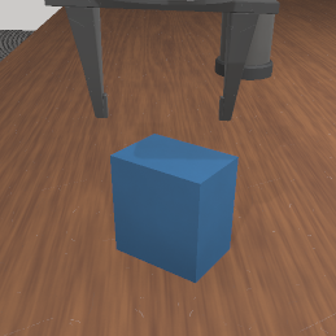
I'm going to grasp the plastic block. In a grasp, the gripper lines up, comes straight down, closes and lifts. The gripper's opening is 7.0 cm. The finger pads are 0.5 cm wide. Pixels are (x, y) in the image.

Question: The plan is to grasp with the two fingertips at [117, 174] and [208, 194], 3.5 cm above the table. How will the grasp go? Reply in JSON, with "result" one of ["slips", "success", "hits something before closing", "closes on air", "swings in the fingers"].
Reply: {"result": "hits something before closing"}
